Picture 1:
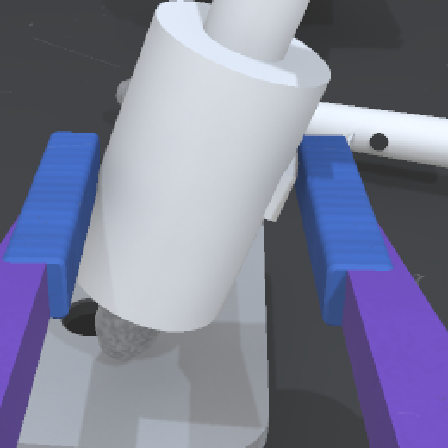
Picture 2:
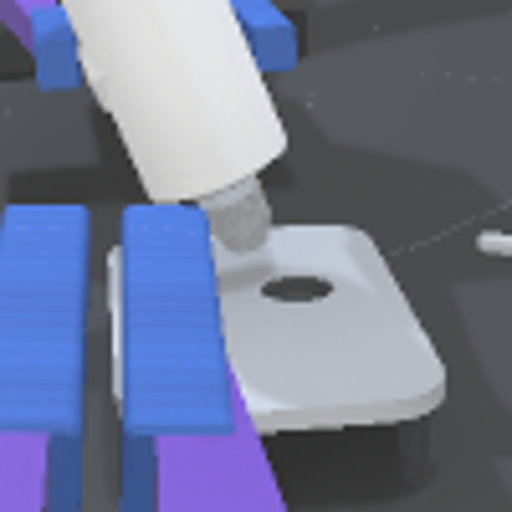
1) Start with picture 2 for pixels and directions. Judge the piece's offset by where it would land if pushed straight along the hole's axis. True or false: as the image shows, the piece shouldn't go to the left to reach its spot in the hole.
True
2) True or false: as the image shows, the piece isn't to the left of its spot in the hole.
False
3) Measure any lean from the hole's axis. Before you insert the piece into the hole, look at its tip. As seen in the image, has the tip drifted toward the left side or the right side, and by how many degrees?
The right side, 19 degrees
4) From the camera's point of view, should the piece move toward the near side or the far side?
Toward the near side.
